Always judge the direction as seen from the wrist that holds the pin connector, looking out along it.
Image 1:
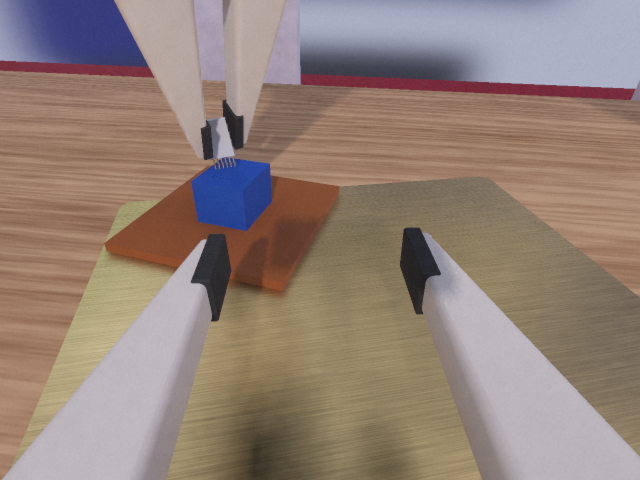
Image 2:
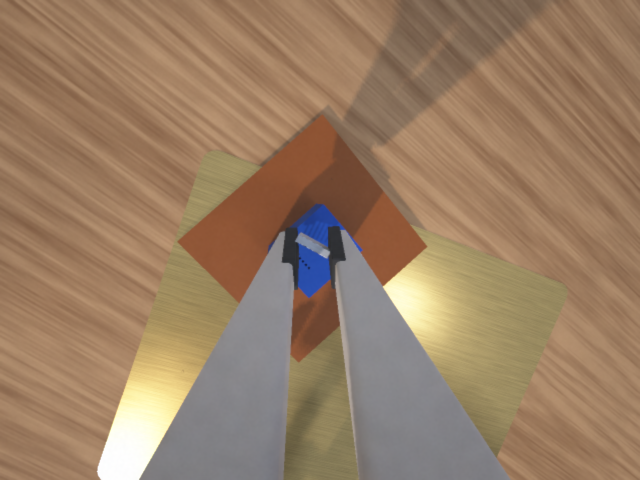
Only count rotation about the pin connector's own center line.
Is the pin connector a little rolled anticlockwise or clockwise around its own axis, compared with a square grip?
Clockwise
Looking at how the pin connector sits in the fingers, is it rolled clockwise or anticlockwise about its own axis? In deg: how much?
31° clockwise
